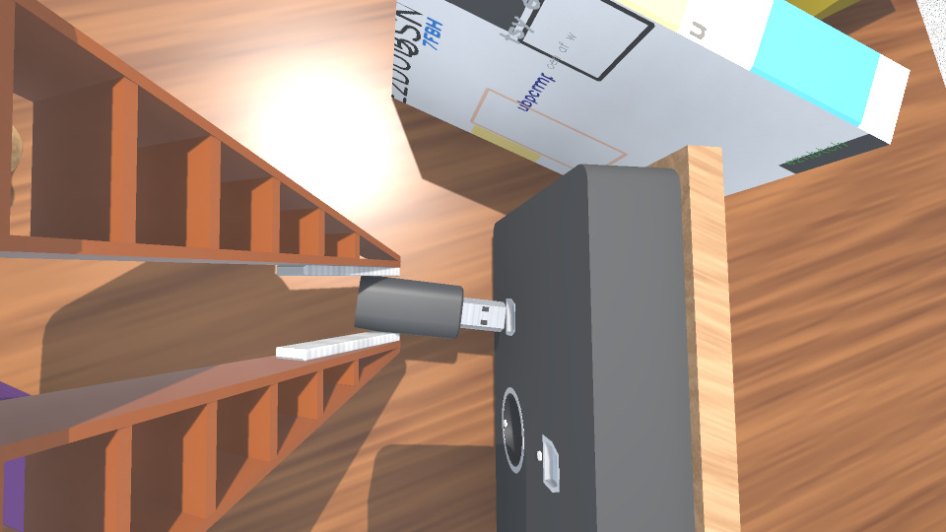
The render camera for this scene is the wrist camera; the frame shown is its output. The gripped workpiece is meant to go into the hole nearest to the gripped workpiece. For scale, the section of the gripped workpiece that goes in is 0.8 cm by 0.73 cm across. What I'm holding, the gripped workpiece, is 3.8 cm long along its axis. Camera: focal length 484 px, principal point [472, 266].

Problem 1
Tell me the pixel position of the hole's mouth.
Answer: [510, 317]
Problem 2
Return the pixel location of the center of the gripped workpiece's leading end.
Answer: [502, 317]
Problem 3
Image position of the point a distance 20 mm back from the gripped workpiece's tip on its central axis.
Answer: [429, 309]
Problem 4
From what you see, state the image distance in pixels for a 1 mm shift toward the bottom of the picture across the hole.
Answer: 3.7
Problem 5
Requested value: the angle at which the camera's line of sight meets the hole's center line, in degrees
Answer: 75
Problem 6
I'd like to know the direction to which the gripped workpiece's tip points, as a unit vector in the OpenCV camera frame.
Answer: [0.98, 0.12, 0.18]
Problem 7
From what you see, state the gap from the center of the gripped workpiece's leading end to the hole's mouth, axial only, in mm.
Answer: 2
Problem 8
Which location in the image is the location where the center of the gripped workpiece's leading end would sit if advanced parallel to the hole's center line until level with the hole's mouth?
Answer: [509, 316]
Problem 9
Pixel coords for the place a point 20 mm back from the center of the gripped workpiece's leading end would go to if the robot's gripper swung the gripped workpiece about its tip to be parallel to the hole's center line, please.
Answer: [428, 318]
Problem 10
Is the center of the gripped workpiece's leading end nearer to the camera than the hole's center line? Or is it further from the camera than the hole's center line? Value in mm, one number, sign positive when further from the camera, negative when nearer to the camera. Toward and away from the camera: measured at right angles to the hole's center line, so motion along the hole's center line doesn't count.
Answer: 1
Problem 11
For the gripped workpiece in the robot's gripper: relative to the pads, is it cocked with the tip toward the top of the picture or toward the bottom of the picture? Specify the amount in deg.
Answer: 7° down
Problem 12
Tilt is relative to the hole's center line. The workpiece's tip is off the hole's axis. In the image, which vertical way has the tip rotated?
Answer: Down
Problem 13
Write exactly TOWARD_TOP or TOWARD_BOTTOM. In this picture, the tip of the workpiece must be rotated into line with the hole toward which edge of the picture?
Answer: TOWARD_TOP
